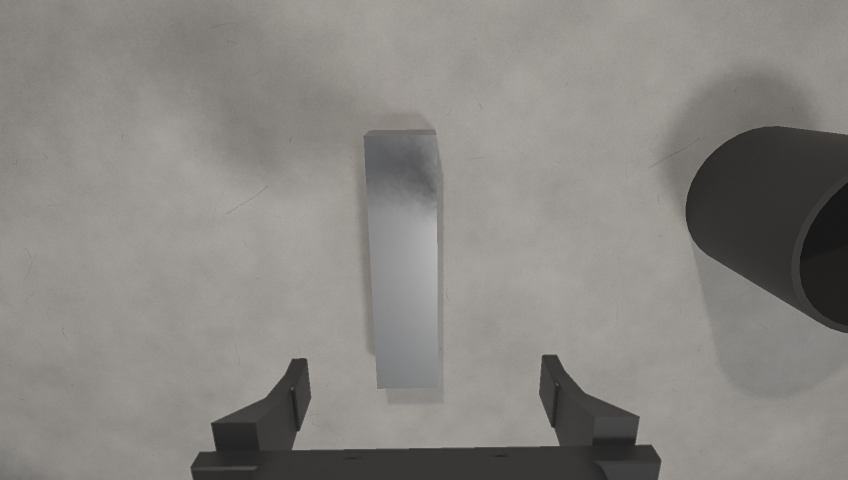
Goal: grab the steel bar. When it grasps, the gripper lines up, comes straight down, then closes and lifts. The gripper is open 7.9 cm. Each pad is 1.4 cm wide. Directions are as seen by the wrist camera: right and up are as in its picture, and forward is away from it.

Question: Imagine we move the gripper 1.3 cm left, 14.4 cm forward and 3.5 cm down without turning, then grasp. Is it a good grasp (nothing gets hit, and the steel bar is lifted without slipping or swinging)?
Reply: No.

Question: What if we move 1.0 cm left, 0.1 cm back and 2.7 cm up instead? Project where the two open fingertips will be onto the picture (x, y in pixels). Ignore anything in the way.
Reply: [278, 301] and [510, 297]

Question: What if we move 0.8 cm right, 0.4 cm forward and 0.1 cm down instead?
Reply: [334, 379] and [560, 376]

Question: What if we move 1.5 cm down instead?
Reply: [309, 421] and [540, 418]

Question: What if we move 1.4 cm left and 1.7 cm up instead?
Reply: [270, 328] and [500, 325]

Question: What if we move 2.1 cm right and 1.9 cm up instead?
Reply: [371, 321] and [601, 318]

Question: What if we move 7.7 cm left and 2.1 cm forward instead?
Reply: [124, 362] and [328, 359]

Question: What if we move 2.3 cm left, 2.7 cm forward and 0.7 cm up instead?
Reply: [269, 340] and [467, 337]
